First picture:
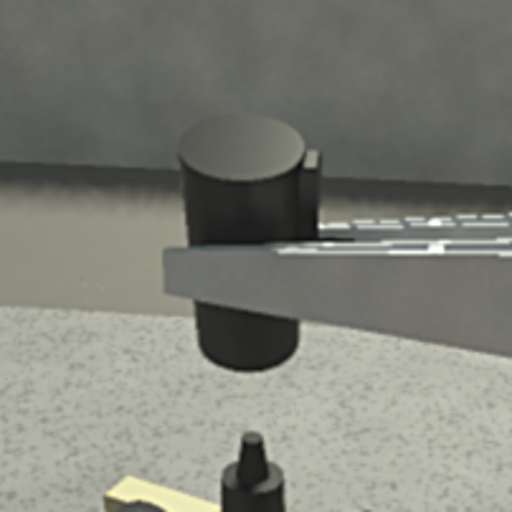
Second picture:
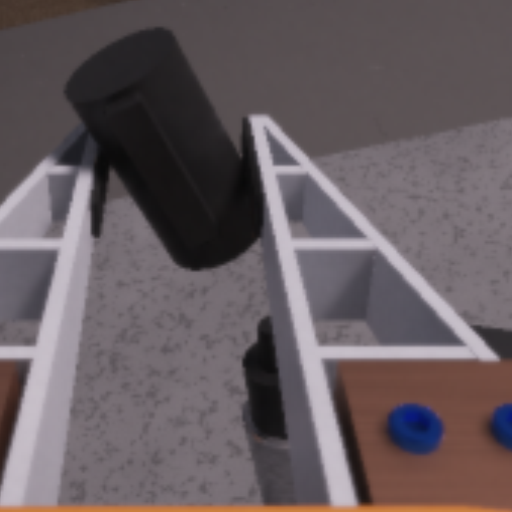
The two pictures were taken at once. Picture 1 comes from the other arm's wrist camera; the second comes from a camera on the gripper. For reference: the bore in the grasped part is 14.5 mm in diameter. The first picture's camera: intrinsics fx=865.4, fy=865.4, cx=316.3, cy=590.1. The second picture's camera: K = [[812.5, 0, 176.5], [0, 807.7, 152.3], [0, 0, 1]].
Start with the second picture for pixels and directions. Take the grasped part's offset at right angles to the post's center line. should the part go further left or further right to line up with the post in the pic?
further right
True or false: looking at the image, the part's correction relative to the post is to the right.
True
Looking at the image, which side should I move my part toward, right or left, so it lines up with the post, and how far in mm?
Right, 5 mm
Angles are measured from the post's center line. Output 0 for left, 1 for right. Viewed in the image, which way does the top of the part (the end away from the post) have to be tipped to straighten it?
1
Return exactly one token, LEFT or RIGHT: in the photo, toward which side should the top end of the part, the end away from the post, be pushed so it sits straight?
RIGHT
